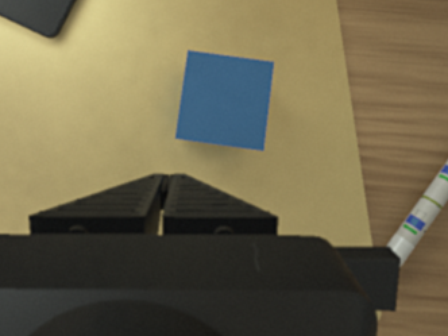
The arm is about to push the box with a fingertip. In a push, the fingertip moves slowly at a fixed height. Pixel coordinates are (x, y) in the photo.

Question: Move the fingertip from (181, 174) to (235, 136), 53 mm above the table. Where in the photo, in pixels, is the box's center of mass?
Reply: (221, 103)

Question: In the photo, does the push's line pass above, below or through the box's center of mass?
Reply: Below it

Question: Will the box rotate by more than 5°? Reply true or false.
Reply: true
